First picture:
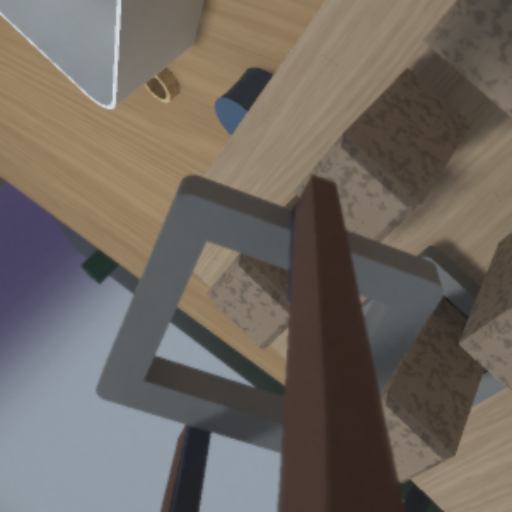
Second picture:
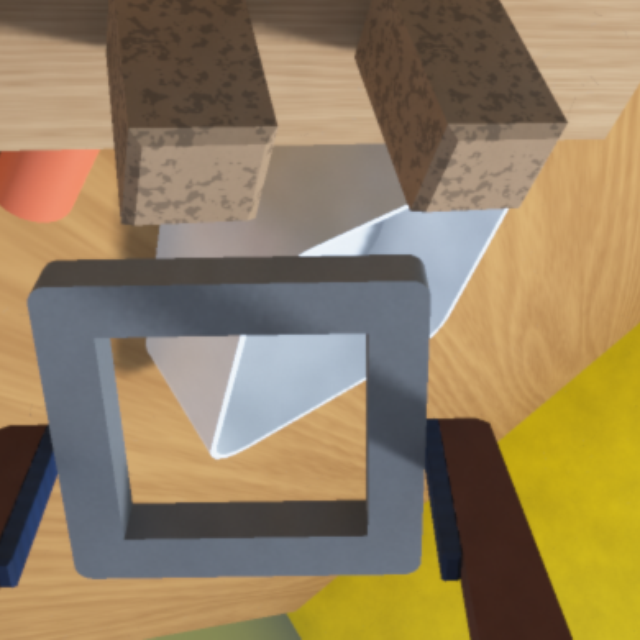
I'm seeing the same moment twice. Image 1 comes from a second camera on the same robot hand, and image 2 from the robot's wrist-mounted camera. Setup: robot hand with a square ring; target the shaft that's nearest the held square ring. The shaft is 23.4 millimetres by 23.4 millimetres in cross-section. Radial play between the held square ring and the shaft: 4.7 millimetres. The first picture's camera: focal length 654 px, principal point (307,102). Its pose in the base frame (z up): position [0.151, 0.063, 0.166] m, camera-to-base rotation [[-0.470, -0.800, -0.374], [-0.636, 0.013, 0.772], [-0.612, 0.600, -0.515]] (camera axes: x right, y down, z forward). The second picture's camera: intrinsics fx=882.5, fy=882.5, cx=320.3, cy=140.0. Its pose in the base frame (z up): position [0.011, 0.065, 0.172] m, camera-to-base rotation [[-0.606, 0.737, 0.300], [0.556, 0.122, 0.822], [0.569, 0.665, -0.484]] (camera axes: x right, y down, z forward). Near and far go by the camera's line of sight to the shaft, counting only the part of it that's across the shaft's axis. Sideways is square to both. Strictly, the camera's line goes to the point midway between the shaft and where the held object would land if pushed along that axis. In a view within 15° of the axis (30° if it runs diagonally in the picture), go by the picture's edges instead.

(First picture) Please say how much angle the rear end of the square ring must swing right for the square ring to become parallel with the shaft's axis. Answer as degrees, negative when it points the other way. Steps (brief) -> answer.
Leading end at (265,318)
10 mm back along its center line: (261,360)
If it were straight, that would be at (235,357)
The difference has a component of 23.2 px right
At about 6.02 px/mm, that's 23.2 / 6.02 = 3.9 mm
Its rear end leans asin(3.9 / 10) = 23° that way, so its leading end points left
Answer: -23
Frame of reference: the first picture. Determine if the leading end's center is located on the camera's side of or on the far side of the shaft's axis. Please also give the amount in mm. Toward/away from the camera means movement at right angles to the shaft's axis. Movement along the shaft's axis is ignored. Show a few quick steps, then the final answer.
The first picture: leading end at (265,318), shaft at (350,201)
The second picture: leading end at (242,408), shaft at (198,186)
Let g be the gap along the axis, d the offset away from the first picture's camera, and s the offset to the right in the first picture
s ≈ 1.2 mm
In the first picture it looks 26.3 mm out along the axis: 0.64 g + 0.77 d = 26.3
In the second picture it looks 1.0 mm across the axis (right is positive): 0.99 d + 0.14 s = 1.0
Solving: g = 40.1 mm, d = 0.8 mm
Answer: 0.8 mm to the far side
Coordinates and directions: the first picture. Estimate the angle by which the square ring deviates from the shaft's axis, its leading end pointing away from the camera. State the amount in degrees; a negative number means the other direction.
16
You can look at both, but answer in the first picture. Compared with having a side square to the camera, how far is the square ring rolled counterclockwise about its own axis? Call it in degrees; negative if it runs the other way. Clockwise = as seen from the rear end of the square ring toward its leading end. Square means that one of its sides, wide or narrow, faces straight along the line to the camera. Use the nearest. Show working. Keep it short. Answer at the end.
Across its leading end, its midline runs from (140,276) to (381,358)
Square to the camera, that would run from (134,309) to (393,327)
So it's rolled about 19° clockwise
Answer: -19
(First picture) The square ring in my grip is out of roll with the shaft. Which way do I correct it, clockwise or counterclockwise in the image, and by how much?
Clockwise, by 10°.
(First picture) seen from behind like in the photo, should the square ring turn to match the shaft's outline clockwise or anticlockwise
clockwise
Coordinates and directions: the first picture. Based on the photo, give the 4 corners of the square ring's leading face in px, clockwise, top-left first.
(185,169), (441,264), (329,439), (102,369)
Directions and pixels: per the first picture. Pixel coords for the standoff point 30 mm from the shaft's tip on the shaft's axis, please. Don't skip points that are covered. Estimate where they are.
(288,279)
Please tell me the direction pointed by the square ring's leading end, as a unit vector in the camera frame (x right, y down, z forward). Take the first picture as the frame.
[0.00, -0.40, 0.92]
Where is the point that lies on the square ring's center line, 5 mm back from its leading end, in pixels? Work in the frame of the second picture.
(239,435)
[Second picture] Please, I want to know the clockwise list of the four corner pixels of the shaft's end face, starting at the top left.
(142,146), (265,144), (247,220), (134,225)
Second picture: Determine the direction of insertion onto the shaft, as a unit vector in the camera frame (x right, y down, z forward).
[-0.22, -0.73, 0.65]
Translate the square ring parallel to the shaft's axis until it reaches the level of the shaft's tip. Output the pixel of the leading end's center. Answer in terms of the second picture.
(203,181)
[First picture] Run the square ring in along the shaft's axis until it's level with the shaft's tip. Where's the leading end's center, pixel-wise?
(353,206)
